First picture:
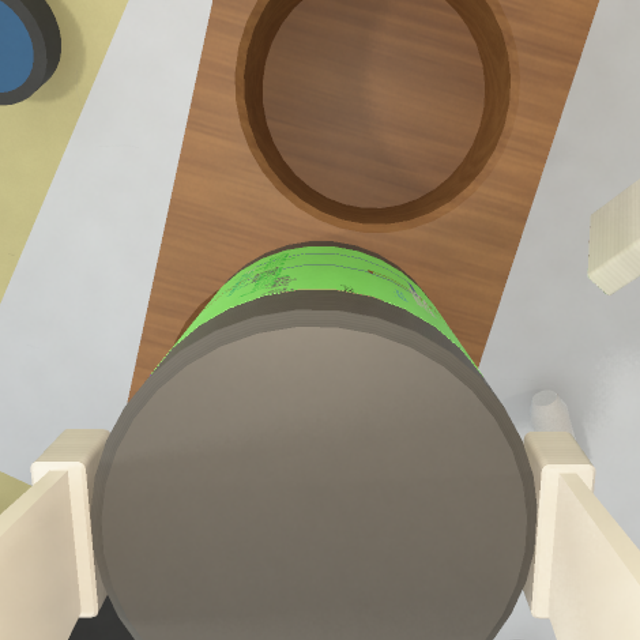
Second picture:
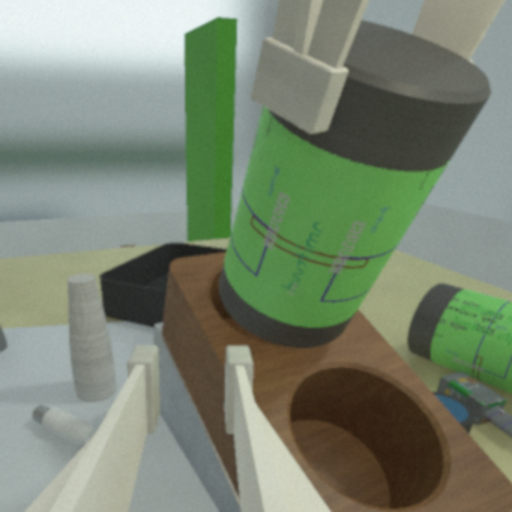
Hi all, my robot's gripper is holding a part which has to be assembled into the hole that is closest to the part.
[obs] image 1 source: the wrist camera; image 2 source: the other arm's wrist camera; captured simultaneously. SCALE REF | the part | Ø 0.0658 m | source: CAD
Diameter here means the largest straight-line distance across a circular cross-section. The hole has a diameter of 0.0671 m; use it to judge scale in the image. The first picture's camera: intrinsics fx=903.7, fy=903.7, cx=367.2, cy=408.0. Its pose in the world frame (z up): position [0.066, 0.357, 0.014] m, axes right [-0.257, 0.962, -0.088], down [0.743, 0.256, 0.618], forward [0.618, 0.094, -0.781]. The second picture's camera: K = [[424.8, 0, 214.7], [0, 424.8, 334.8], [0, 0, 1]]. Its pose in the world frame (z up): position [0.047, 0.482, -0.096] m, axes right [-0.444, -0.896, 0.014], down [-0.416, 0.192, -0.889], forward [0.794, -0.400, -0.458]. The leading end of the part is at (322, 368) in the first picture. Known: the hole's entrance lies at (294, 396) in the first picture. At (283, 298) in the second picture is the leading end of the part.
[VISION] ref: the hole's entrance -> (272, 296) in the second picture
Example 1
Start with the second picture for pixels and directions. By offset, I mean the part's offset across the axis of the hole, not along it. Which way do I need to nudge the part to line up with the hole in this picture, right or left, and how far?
Left, 5 mm
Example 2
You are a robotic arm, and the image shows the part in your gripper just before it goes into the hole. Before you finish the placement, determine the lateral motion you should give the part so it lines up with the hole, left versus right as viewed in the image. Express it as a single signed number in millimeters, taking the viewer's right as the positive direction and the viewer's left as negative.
-5 mm
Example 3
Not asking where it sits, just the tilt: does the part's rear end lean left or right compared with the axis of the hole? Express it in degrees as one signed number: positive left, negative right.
-0.8
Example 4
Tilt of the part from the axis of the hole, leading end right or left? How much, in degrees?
Left, 0.8°
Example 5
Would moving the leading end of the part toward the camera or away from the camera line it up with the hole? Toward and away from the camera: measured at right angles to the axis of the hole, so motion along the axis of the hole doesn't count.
Away
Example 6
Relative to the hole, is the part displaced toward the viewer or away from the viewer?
Toward the viewer
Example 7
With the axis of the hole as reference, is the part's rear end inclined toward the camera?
Yes
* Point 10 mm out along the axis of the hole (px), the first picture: (292, 407)
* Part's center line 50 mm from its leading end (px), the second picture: (320, 210)
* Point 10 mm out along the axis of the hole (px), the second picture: (278, 282)
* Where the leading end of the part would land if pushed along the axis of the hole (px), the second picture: (277, 314)
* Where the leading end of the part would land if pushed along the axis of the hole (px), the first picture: (323, 357)
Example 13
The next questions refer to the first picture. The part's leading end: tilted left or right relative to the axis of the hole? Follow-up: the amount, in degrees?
Left, 1.2°
